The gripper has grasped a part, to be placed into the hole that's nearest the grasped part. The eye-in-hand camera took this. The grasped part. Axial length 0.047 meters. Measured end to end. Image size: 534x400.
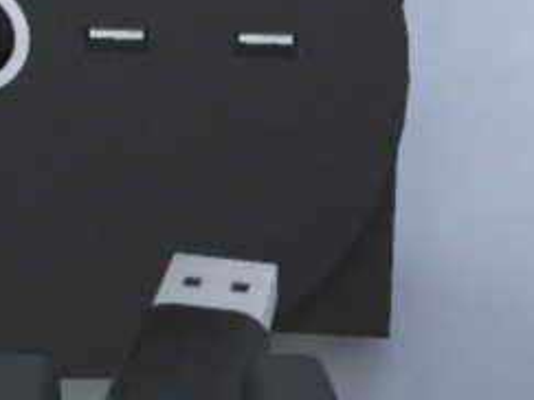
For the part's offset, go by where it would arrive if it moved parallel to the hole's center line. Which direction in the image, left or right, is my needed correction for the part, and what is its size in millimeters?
Right, 3 mm
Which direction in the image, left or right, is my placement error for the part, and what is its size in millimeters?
Left, 3 mm
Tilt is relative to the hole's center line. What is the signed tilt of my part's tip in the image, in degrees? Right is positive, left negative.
7°
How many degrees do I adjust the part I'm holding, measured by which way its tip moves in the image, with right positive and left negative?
-7°
